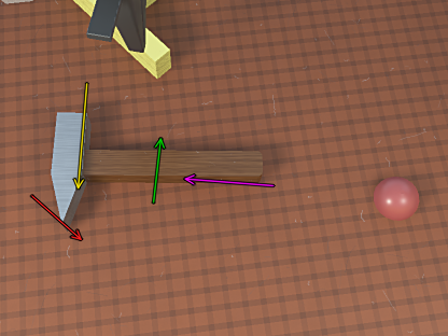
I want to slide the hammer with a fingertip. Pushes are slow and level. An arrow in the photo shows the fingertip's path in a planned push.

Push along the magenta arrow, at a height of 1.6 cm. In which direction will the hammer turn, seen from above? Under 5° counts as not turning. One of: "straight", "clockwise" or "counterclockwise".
straight
